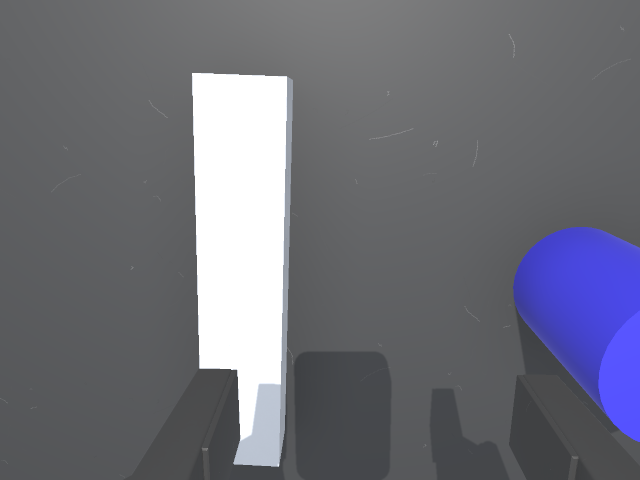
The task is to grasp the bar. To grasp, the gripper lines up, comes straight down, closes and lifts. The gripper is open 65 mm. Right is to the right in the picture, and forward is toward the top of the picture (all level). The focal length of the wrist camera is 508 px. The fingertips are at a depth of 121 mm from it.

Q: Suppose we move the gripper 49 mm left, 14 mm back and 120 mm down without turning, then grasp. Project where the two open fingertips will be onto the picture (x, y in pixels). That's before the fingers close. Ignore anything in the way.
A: [184, 285] and [320, 287]

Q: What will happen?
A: It's held firmly, and lifts cleanly.
